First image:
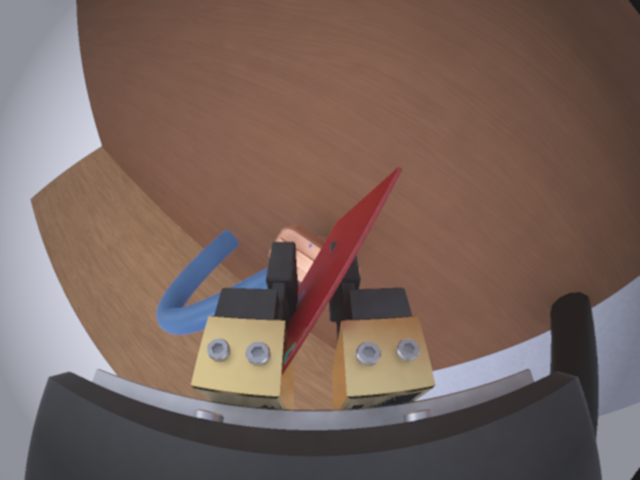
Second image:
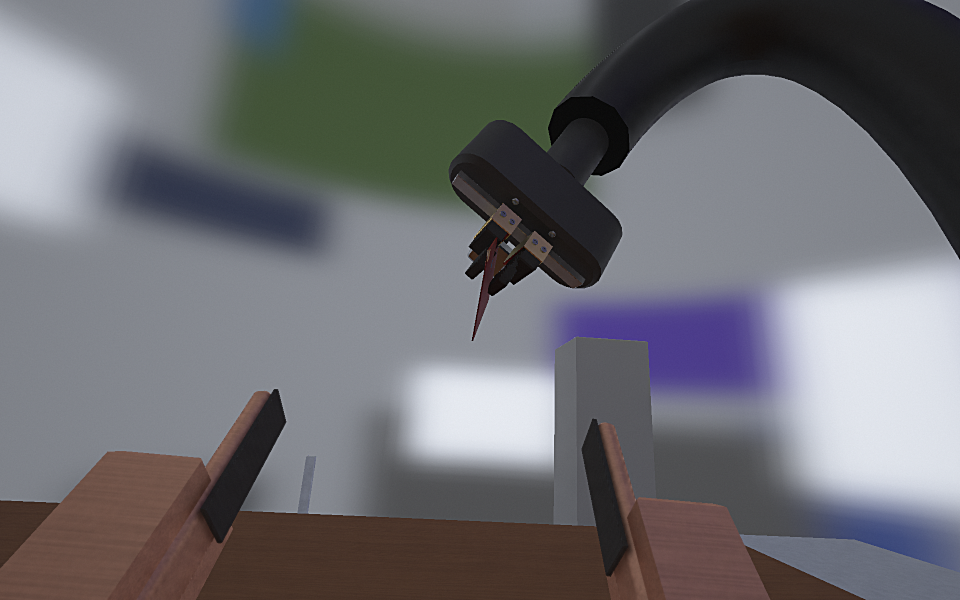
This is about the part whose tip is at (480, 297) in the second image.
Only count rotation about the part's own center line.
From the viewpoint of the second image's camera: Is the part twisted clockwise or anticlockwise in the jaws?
anticlockwise
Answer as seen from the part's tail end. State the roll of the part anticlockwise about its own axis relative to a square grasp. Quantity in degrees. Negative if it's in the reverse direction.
-31
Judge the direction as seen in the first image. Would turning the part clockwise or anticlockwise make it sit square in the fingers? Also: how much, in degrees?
anticlockwise, 31°
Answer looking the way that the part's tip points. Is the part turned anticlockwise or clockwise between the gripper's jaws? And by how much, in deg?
clockwise, 31°
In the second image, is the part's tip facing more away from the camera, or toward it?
toward
